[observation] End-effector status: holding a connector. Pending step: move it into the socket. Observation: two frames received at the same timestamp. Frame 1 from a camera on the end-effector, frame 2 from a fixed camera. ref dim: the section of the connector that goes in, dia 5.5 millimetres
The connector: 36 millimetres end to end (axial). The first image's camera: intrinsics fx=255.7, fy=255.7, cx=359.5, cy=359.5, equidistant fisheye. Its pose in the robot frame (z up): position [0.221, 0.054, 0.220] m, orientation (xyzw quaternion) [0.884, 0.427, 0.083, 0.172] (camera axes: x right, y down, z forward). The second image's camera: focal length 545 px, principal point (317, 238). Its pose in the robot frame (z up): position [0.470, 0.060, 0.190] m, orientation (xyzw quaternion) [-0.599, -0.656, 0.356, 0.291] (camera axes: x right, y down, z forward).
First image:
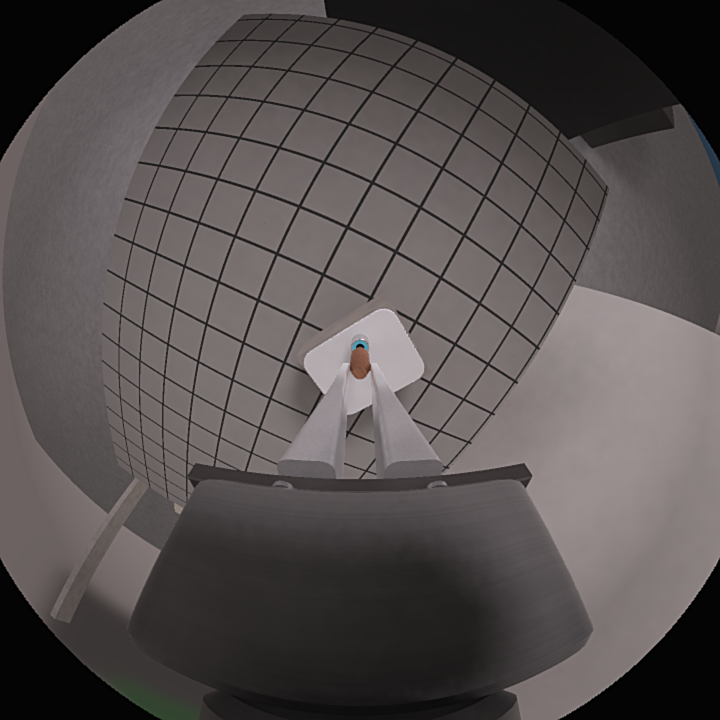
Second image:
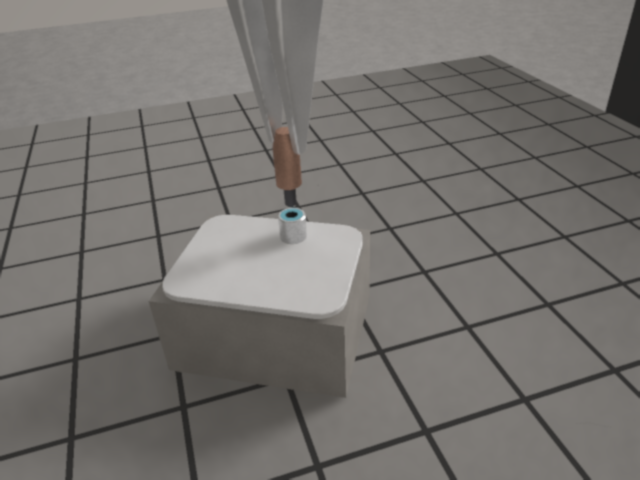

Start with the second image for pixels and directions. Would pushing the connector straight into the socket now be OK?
Yes. It's lined up and straight, so slide it straight in.
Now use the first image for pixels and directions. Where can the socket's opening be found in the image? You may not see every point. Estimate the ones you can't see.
(360, 347)
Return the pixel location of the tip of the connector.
(359, 350)
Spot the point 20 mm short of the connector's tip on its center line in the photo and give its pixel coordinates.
(360, 361)
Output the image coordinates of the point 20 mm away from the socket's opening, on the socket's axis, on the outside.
(360, 358)
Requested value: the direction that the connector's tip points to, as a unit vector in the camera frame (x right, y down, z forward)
[0.00, -0.38, 0.93]
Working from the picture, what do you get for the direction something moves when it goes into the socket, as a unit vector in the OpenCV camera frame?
[0.00, -0.38, 0.93]
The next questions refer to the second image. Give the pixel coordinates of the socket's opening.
(291, 214)
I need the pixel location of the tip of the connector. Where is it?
(290, 204)
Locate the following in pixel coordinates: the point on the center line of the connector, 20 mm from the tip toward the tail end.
(287, 165)
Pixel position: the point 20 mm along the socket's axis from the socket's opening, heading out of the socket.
(288, 175)
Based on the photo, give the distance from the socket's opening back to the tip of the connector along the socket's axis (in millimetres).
5.1
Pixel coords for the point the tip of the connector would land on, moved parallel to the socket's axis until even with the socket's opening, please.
(291, 214)
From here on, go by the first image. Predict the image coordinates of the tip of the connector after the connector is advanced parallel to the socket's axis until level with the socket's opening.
(359, 347)
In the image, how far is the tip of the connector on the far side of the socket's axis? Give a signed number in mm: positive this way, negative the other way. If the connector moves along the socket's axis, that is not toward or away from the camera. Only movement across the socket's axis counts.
-0.2
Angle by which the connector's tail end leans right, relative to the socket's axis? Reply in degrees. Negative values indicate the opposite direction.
0
